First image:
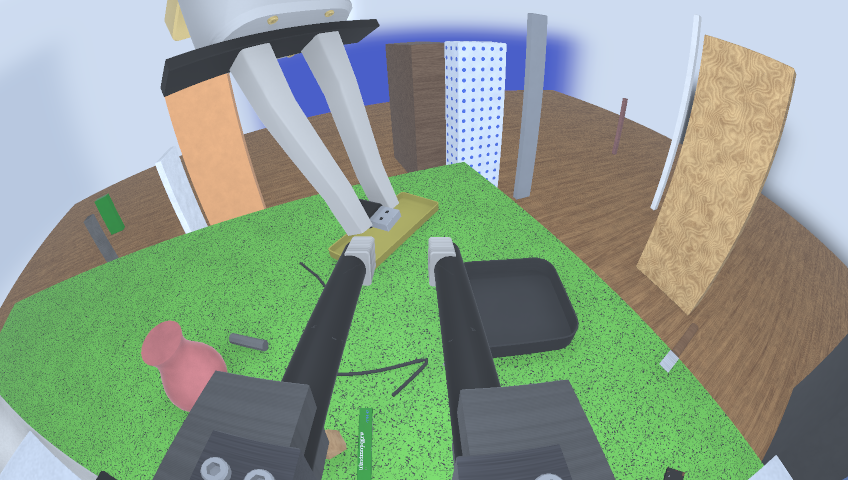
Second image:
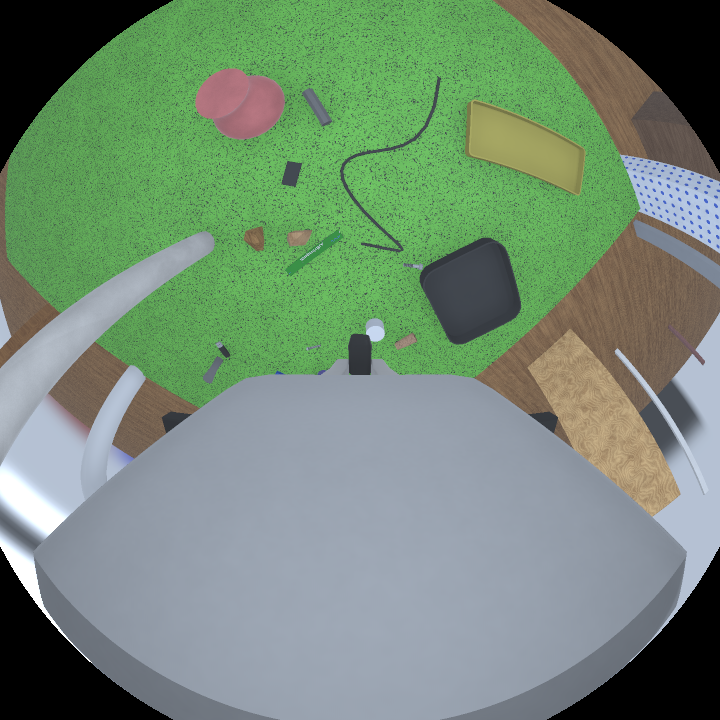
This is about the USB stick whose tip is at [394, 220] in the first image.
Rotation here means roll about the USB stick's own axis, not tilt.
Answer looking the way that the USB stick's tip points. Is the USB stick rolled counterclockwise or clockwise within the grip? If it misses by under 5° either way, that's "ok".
clockwise
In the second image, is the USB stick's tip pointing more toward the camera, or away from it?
away
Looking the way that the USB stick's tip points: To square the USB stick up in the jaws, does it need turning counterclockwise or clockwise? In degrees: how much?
11.2° counterclockwise
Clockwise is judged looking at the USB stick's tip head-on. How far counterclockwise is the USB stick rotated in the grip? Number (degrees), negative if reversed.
11.2
